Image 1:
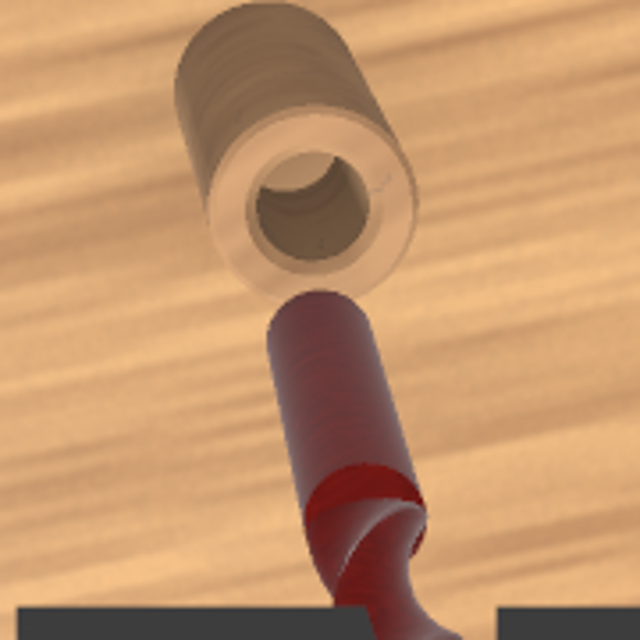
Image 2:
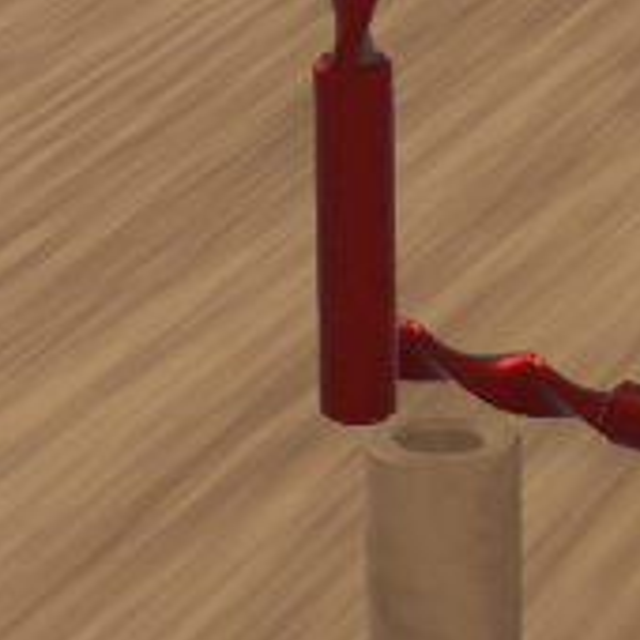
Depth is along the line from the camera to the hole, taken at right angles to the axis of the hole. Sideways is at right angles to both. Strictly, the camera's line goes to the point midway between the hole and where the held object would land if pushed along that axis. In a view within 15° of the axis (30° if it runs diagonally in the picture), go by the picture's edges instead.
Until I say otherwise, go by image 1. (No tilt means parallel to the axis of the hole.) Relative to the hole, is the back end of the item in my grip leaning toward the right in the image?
No
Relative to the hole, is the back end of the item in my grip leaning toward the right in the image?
No
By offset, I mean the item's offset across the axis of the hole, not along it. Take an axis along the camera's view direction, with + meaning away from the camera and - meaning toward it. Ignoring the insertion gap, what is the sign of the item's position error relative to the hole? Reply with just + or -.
+
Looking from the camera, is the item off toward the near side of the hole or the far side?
Far side
